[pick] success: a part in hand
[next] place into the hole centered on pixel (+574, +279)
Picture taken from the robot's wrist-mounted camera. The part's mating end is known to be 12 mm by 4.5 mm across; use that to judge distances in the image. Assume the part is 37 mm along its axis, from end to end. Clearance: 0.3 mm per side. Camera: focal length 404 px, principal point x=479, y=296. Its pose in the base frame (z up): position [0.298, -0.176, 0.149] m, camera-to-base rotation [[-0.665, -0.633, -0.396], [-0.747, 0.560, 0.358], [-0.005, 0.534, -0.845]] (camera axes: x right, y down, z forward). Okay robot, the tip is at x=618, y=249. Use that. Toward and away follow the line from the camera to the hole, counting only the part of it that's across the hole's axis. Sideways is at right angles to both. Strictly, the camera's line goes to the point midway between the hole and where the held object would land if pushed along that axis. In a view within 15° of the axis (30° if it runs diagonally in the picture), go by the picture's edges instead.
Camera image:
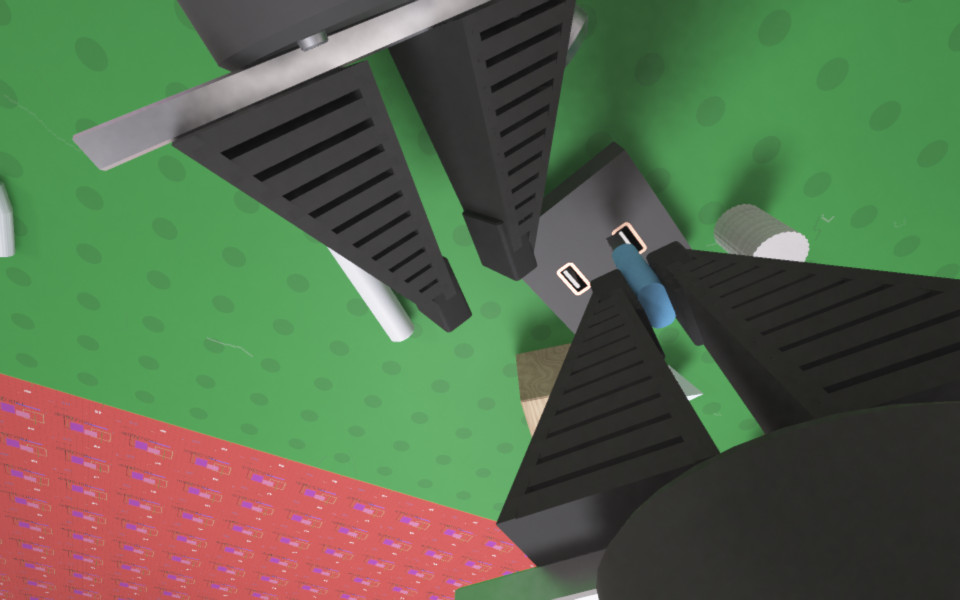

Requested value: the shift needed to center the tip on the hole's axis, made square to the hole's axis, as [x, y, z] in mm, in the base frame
[-6.0, 19.9, 0.0]

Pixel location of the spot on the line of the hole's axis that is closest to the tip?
x=579, y=293

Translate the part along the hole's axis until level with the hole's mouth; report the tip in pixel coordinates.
x=610, y=236

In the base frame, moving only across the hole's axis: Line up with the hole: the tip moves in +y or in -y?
+y

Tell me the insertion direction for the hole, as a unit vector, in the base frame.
[0.00, 0.00, -1.00]

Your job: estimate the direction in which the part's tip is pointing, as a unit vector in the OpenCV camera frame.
[0.02, -0.51, 0.86]

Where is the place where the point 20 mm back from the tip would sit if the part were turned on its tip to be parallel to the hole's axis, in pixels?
x=637, y=278

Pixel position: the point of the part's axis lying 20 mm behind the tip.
x=636, y=276

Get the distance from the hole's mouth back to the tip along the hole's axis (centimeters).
1.03

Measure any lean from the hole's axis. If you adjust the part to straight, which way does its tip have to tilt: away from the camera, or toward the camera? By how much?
Toward the camera, 2 degrees

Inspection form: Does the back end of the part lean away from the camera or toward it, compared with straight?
The back end leans 2° toward the camera.

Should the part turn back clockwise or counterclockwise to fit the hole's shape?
counterclockwise

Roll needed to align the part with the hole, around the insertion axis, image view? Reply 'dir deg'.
ccw 11

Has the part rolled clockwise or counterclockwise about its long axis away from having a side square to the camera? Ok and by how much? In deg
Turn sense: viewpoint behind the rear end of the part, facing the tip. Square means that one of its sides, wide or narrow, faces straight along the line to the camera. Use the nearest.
8° clockwise

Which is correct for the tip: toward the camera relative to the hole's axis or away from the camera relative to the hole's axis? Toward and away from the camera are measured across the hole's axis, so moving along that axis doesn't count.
Toward

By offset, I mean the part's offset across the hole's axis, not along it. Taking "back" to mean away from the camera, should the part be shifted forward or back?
back

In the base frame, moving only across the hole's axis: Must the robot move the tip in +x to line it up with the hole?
No
